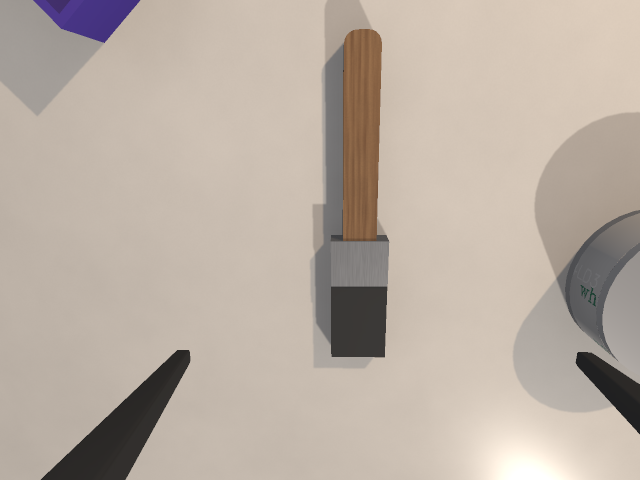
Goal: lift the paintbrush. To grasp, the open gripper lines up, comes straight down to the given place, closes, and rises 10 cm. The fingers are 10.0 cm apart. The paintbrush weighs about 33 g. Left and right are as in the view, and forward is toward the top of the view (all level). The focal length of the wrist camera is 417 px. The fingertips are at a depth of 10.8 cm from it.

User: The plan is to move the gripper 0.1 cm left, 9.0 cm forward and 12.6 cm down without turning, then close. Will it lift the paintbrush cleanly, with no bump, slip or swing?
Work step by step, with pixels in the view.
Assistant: Open fingertips: (256, 55) and (461, 51)
Their height above the table: 0.6 cm
Way in: clear.
The fingers overlap it by 0.6 cm from their tips.
Width at the pads: 1.7 cm
Once gripped, the pads press on it head-on.
Weight: about 33 g
Center of mass: (359, 228), 8.9 cm horizontally from the middle of where it's gripped
The pads can hold that.
Answer: Yes.

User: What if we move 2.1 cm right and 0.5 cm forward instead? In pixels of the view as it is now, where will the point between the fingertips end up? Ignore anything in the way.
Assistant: (461, 341)

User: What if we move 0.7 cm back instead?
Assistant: (379, 380)

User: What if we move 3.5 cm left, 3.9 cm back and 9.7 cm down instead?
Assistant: (288, 318)

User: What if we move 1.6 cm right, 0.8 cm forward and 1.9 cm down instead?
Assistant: (427, 297)

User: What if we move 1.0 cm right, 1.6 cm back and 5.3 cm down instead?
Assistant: (389, 319)

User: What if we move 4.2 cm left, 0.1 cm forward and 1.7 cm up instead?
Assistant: (198, 392)

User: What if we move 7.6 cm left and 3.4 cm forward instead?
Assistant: (71, 228)

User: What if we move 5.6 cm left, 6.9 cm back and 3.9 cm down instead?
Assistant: (223, 452)
